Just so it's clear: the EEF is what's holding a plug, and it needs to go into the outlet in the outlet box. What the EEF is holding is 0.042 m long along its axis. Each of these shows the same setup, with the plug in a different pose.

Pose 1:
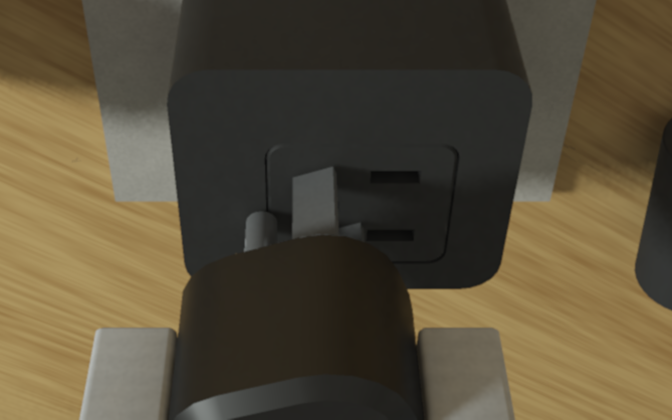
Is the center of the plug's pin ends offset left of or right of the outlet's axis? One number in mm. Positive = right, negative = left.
-9.5

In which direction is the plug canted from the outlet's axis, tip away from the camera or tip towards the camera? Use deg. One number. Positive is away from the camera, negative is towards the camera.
0

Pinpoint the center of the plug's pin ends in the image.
[297, 210]

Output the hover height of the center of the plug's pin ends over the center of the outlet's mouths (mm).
0.2 mm

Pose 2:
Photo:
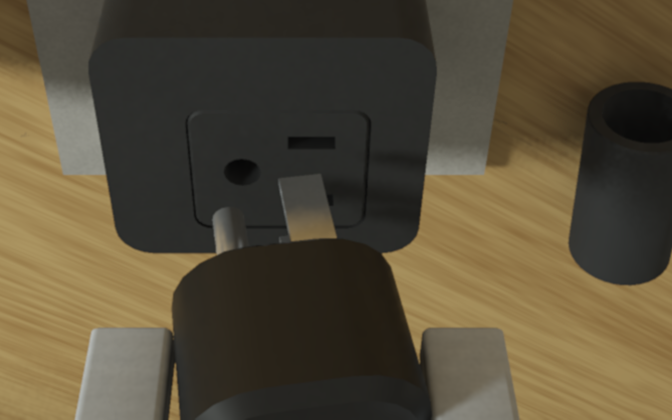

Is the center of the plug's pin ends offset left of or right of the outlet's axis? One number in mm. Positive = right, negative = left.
-1.8

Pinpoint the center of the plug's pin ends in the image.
[266, 211]

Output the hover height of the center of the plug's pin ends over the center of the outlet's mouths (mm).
8.9 mm

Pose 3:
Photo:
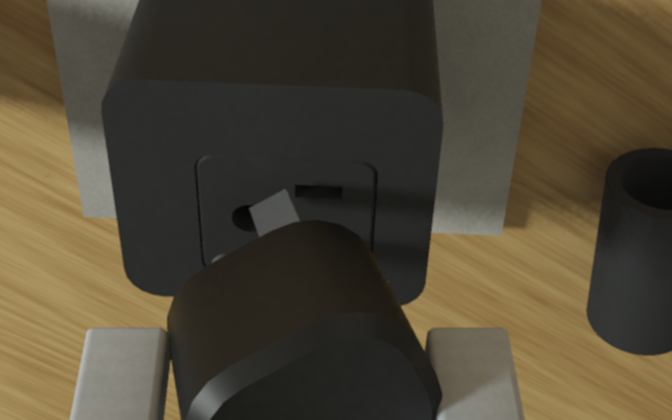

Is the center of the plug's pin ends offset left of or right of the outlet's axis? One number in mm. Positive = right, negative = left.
-3.9

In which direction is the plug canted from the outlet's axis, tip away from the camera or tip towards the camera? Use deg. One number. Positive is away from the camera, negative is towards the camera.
14

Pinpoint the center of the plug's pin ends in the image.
[258, 246]

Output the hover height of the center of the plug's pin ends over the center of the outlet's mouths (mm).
6.2 mm

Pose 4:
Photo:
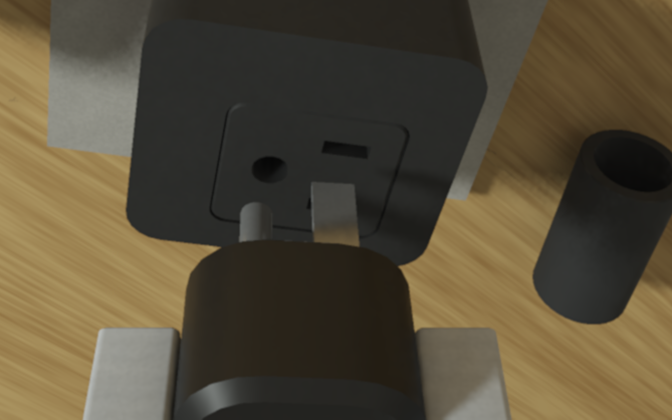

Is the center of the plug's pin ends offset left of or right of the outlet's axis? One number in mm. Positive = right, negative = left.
-1.8

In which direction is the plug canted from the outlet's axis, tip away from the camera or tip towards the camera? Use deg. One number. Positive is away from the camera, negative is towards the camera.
1

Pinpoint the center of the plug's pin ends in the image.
[294, 213]

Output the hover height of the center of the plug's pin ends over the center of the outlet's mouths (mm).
7.9 mm

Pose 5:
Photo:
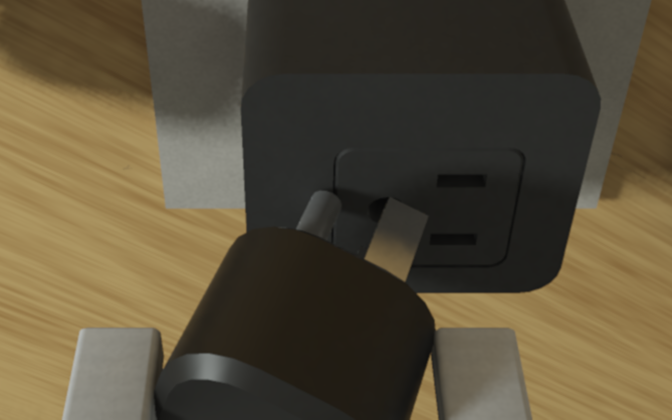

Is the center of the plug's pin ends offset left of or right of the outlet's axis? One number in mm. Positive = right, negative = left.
-9.5

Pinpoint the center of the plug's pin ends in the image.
[362, 217]

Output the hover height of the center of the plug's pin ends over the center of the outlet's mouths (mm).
2.7 mm

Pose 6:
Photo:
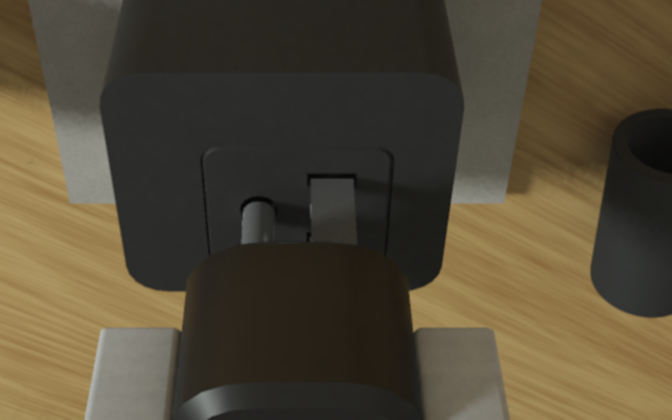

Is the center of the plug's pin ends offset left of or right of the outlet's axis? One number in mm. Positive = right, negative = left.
0.0

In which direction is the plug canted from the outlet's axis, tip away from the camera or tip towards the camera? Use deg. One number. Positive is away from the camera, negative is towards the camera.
0

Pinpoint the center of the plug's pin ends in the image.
[297, 210]

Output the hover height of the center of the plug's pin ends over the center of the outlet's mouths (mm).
0.2 mm

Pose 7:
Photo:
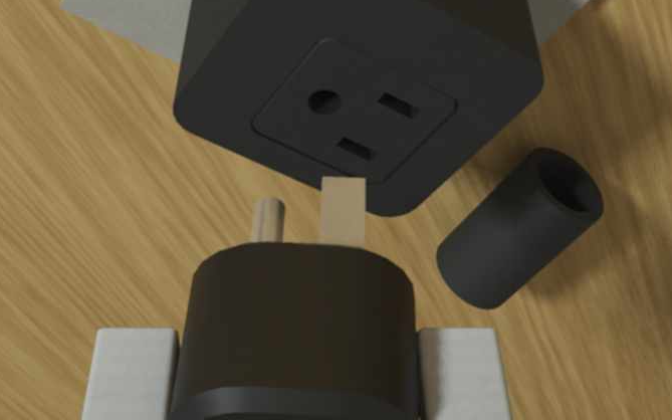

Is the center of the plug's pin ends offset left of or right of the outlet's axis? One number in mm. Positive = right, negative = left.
-7.1

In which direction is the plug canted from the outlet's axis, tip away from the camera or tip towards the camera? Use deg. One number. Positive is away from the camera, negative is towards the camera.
1

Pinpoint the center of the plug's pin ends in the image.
[308, 206]

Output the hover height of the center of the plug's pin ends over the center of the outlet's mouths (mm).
25.1 mm

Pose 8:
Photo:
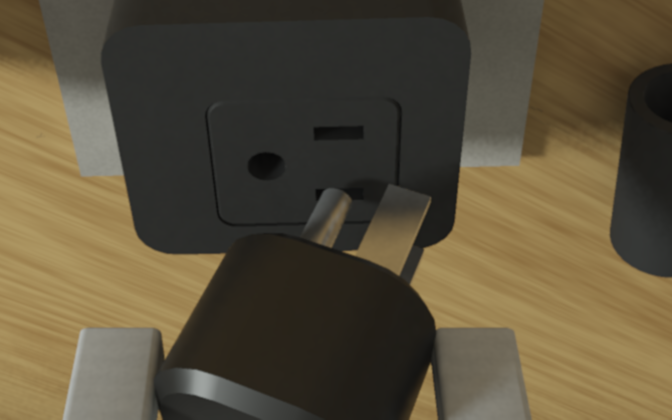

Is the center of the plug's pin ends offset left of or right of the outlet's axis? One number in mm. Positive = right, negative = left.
10.2

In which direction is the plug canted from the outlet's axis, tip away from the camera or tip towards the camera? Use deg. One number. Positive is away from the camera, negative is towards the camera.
-5

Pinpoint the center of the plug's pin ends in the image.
[375, 208]

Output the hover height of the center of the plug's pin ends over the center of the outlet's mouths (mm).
5.0 mm
